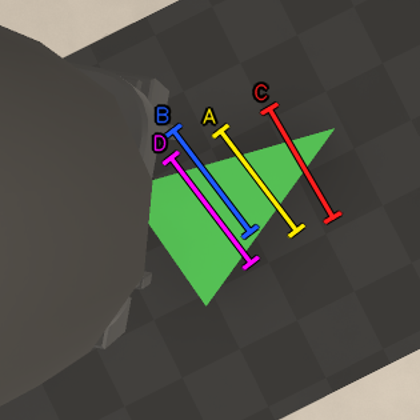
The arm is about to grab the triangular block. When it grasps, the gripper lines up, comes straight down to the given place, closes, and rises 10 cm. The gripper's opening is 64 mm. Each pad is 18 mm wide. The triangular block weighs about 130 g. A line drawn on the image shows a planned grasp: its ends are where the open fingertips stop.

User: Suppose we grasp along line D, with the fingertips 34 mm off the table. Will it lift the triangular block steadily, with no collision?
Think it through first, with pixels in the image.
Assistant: Open fingertips: (171, 157) and (250, 262)
Way in: clear.
The fingers overlap it by 10 mm from their tips.
Width at the pads: 55 mm
Once gripped, the pads press on it about 20° from head-on.
Weight: about 130 g
Center of mass: (225, 206), 6 mm horizontally from the middle of where it's gripped
The pads can hold that.
Answer: Yes.
